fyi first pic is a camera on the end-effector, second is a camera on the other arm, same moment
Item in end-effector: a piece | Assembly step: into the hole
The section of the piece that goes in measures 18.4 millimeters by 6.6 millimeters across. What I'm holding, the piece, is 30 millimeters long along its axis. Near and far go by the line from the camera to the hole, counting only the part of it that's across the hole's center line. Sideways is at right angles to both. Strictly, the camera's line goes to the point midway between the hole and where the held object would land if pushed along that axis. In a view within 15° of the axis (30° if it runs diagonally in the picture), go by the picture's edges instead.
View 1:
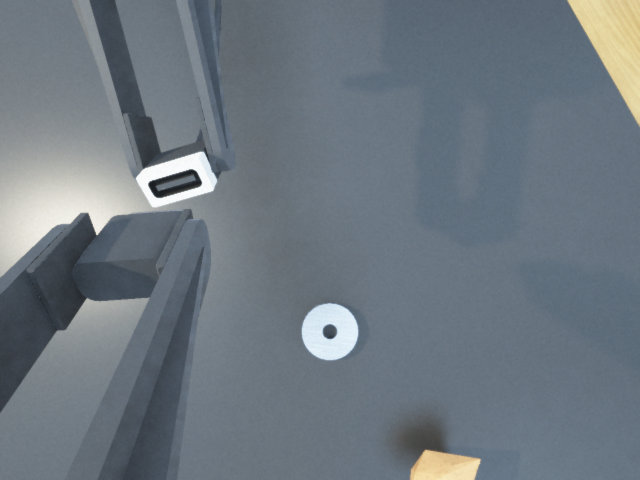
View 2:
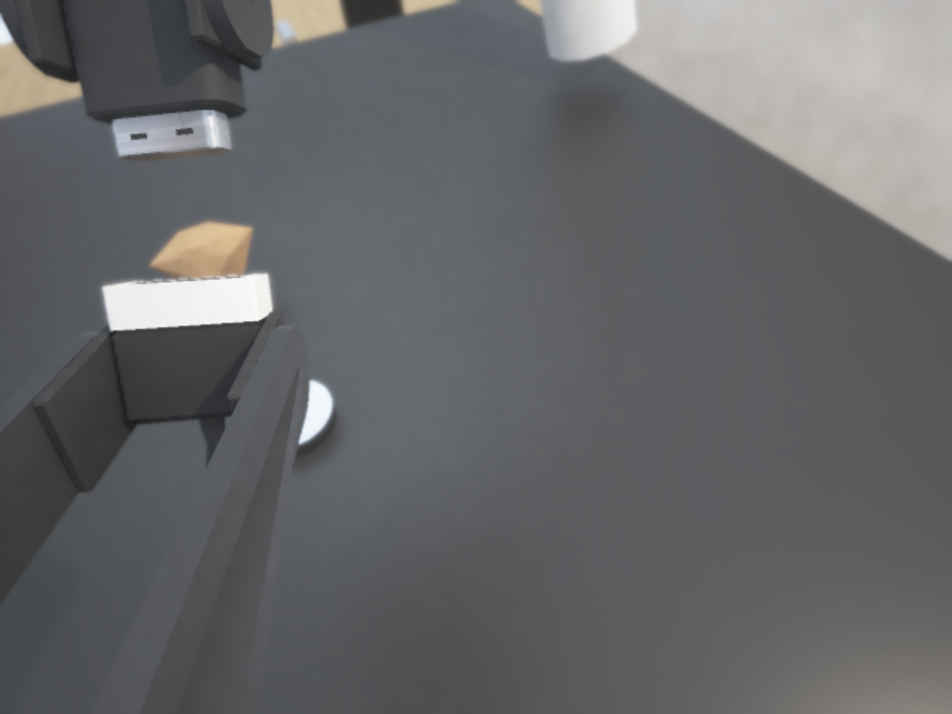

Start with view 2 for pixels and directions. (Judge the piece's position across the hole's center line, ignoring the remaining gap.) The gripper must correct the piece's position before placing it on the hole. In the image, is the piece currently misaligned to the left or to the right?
To the right
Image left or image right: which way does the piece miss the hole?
Image right
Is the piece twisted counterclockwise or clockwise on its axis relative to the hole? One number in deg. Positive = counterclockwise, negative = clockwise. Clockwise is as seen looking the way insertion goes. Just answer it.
-13
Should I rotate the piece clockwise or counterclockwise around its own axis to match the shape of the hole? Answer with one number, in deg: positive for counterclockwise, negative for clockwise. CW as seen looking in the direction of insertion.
13
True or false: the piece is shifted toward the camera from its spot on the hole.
False
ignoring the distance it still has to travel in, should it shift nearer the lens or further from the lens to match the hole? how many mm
nearer the lens, 2.4 mm
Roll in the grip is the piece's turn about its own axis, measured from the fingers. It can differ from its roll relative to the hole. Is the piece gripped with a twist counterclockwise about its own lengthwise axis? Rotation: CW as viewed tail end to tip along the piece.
Yes
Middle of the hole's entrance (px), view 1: (175, 184)
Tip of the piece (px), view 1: (160, 219)
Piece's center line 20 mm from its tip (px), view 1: (138, 256)
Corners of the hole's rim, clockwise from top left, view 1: (145, 182), (195, 167), (204, 185), (155, 199)
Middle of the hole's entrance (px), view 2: (190, 280)
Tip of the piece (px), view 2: (176, 155)
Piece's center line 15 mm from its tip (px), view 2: (159, 60)
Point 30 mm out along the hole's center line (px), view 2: (161, 95)
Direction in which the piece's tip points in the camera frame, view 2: [0.08, 0.97, 0.22]
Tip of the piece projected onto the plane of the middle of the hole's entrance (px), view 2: (196, 279)
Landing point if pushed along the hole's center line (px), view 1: (178, 190)
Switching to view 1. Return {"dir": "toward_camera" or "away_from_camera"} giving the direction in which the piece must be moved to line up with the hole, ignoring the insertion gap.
{"dir": "toward_camera"}
